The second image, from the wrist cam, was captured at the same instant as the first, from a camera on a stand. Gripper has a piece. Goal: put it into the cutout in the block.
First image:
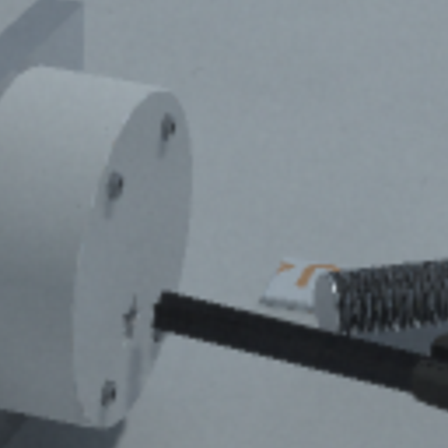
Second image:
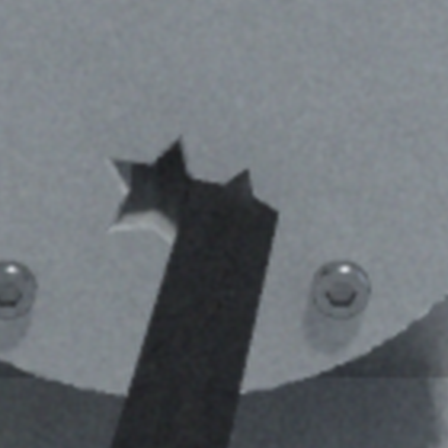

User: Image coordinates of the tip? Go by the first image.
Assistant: (158, 310)
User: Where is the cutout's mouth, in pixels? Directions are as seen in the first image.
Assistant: (131, 322)
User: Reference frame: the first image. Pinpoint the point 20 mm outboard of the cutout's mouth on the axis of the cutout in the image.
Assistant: (219, 340)
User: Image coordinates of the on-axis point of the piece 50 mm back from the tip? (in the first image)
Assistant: (374, 364)
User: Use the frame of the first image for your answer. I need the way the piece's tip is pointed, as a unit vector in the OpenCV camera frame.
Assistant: [-0.92, -0.23, 0.32]
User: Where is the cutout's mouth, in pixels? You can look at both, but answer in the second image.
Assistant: (161, 195)
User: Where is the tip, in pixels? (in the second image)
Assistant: (230, 208)
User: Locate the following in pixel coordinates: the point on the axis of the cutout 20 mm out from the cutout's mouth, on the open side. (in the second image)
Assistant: (150, 292)
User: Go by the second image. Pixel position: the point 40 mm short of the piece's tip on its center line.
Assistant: (172, 428)
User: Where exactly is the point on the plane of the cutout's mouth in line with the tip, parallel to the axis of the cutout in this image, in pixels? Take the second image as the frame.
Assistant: (231, 190)
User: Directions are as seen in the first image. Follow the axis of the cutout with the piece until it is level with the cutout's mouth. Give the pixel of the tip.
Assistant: (142, 307)
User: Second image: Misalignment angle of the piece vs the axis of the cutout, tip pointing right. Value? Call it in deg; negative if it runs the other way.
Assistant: 5.1
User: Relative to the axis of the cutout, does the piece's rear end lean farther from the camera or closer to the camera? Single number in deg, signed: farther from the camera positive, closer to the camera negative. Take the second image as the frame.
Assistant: 0.6
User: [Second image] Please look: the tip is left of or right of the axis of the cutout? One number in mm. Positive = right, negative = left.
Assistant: 6.6
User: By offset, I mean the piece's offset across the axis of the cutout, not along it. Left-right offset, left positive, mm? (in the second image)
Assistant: -6.6 mm
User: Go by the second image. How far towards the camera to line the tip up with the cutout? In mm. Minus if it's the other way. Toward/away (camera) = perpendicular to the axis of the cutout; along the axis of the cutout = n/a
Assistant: -1.0
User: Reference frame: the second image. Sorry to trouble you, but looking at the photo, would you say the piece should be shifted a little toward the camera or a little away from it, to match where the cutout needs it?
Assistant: away
